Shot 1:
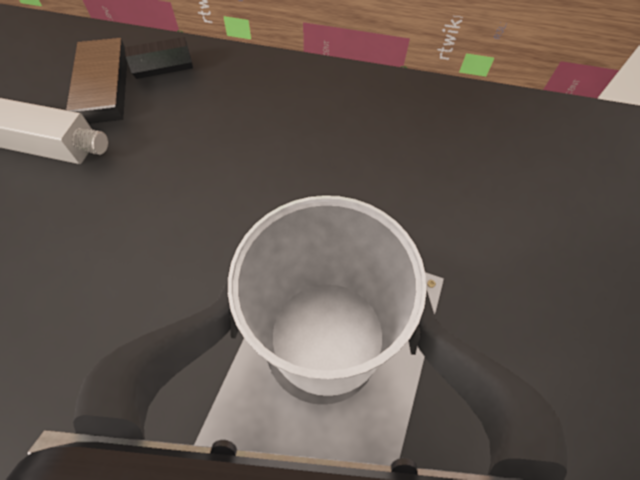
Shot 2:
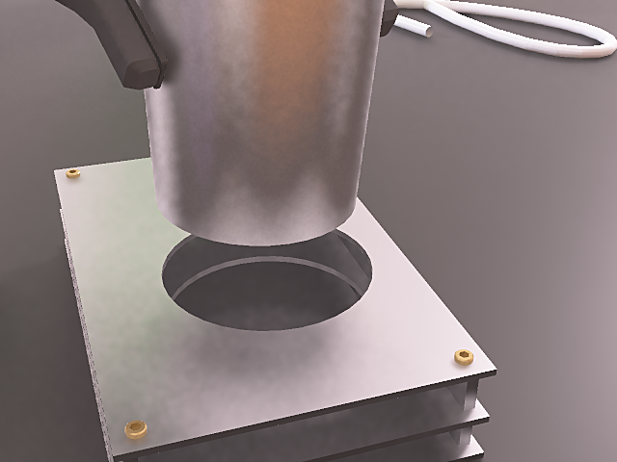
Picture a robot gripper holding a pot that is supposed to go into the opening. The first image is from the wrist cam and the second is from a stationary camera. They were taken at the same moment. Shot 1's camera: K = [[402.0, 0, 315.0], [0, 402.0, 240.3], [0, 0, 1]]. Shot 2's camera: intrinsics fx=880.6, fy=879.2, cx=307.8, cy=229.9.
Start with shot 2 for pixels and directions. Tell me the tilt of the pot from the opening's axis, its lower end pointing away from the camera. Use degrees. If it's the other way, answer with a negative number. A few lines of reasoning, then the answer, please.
Lower end at [256, 195]
30 mm back along its center line: [258, 82]
If it were straight, that would be at [254, 83]
The difference has a component of 0.8 px further from the camera
At about 1.55 px/mm, that's 0.8 / 1.55 = 0.5 mm
Its rear end leans asin(0.5 / 30) = 1° that way, so its lower end points nearer to the camera
Answer: -1
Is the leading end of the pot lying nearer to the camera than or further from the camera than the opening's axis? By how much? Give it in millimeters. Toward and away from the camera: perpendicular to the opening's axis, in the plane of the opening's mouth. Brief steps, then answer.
Shot 2: lower end at [256, 195], opening at [267, 267]
Shot 1: lower end at [327, 335], opening at [322, 344]
Let g be the gap along the axis, d the offset away from shot 2's camera, and s the offset to the right in shot 2
s ≈ -2.5 mm
In shot 2 it looks 18.3 mm out along the axis: 0.84 g + 0.55 d = 18.3
In shot 1 it looks 3.9 mm out along the axis: 0.25 g - 0.83 d + 0.5 s = 3.9
Solving: g = 21.6 mm, d = 0.3 mm
Answer: Further, 0.3 mm
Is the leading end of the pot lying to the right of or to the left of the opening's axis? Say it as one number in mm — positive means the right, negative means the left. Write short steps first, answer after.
Lower end at [256, 195], opening at [267, 267]
Gap along the axis ≈ 21.6 mm
Pushed straight in, it lands at [258, 266]
Its miss has a component of 9.4 px to the left
Scale that way ≈ 3.77 px/mm
Offset = 9.4 / 3.77 = 2.5 mm
Answer: -2.5
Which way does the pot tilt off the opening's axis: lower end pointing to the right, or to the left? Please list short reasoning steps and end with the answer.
Lower end at [256, 195]
30 mm back along its center line: [258, 82]
If it were straight, that would be at [254, 83]
The difference has a component of 4.5 px to the right
At about 4.25 px/mm, that's 4.5 / 4.25 = 1.1 mm
Its rear end leans asin(1.1 / 30) = 2° that way, so its lower end points to the left
Answer: Left
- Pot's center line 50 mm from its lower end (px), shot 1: [326, 293]
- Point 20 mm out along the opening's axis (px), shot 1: [323, 332]
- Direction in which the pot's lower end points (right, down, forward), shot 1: [0.03, 0.49, 0.87]
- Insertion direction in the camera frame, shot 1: [-0.01, 0.48, 0.88]
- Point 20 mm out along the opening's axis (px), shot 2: [266, 201]
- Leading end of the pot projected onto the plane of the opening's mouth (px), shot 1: [325, 347]
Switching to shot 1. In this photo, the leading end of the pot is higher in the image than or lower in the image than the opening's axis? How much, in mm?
Lower, 1.7 mm
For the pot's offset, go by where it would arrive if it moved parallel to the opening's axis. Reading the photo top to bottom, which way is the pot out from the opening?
Toward the bottom
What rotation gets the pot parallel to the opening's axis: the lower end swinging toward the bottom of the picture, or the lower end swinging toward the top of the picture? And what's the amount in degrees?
0°
